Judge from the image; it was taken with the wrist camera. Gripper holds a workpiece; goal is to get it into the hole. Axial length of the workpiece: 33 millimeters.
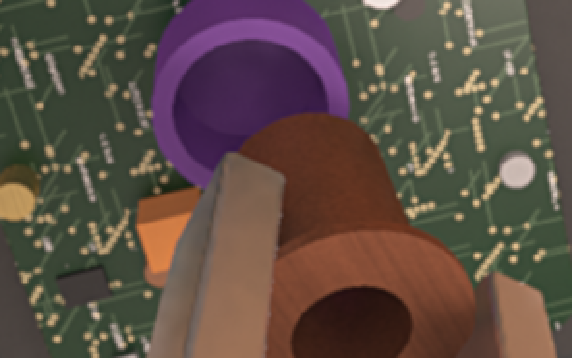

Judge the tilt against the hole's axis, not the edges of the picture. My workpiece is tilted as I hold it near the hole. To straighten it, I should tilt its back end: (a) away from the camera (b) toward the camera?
b
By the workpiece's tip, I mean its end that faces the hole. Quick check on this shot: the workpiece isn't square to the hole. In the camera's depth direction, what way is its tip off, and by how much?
Toward the camera, 7.8°
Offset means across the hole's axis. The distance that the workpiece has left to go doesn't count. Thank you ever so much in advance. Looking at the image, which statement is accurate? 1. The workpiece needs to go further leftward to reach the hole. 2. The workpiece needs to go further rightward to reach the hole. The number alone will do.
1
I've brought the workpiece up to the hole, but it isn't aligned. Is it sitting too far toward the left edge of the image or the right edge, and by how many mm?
The right edge, 7.2 mm
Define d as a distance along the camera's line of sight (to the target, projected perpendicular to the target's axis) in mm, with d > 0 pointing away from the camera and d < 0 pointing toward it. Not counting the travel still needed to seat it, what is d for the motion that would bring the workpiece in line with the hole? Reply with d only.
-6.9
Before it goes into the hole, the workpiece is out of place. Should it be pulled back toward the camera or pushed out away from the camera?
Pulled back
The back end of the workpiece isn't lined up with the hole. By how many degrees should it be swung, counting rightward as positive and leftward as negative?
-5.3°
